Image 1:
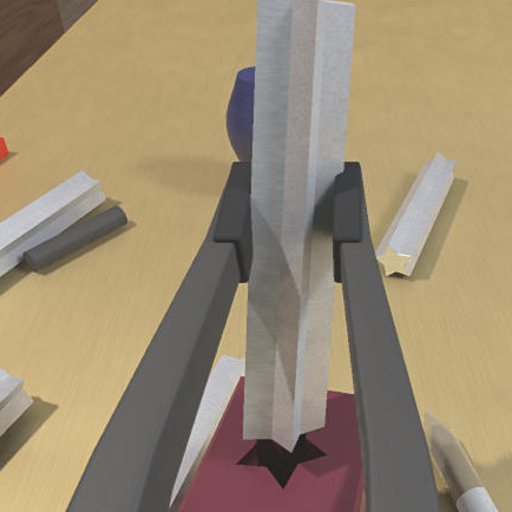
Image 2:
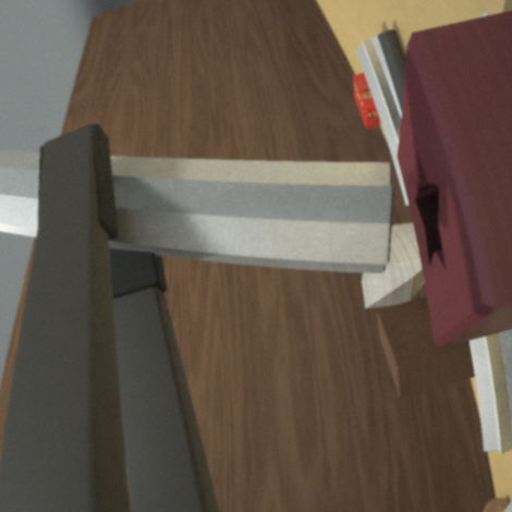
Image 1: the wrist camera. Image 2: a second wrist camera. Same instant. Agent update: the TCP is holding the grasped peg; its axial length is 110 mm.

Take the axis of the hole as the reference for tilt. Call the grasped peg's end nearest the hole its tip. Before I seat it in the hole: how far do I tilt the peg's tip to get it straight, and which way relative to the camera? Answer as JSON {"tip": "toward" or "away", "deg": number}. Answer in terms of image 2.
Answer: {"tip": "away", "deg": 5}

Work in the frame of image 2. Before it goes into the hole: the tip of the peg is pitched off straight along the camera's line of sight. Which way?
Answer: Toward the lens

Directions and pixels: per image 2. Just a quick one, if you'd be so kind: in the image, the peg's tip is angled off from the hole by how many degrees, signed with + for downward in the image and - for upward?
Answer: +13°

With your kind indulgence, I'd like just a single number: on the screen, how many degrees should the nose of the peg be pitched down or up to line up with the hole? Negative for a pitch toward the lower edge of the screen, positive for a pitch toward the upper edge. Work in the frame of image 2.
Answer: +13°
